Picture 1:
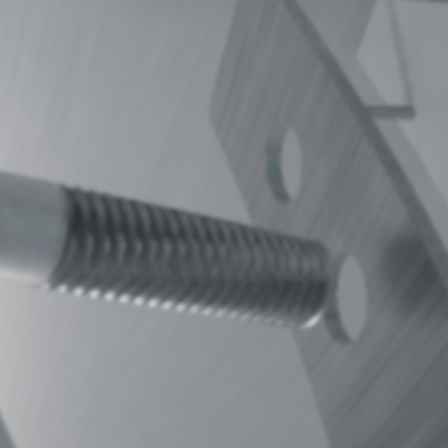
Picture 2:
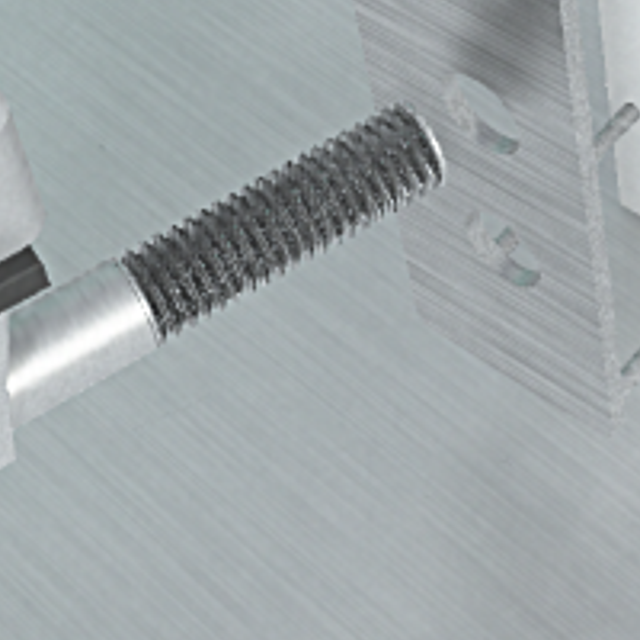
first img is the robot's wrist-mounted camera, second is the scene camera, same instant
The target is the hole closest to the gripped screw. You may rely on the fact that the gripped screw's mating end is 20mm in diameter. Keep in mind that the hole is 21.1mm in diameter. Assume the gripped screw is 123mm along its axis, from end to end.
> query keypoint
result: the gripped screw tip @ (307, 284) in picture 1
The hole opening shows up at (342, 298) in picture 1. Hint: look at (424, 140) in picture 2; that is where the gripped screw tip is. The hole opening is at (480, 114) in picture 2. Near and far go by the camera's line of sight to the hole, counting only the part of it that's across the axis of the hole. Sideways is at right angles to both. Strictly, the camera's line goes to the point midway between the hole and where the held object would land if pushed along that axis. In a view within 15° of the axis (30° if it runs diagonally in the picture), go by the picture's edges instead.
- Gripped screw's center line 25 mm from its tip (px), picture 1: (218, 267)
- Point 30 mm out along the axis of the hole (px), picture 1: (224, 307)
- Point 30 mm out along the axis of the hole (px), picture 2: (382, 211)
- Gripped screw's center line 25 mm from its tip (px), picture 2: (316, 201)
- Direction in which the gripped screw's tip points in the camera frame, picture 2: [0.81, -0.42, 0.41]
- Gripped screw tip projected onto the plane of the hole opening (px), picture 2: (460, 105)
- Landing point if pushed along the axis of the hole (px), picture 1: (350, 281)
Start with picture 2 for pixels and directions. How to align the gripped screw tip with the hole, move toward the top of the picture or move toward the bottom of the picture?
Down
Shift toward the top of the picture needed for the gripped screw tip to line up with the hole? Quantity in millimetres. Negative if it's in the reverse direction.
-4
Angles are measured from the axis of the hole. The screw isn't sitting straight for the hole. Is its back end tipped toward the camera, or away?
Away
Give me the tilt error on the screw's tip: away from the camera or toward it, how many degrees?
Toward the camera, 10°
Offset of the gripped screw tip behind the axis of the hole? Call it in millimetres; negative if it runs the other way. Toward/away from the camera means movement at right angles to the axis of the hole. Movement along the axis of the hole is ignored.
4
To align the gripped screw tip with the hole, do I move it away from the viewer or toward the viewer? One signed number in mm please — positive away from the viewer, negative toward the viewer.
-4
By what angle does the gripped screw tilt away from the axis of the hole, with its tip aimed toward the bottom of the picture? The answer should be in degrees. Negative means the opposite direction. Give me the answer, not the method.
15
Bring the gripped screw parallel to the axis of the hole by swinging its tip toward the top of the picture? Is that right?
Yes
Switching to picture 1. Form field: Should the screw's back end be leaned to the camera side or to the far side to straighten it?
The back end should be leaned 15° to the far side.
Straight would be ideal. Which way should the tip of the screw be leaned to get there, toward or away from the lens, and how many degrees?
Toward the lens, 15°
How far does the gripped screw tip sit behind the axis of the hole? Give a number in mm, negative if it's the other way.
-4
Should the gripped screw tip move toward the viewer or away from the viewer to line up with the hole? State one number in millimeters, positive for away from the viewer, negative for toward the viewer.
4
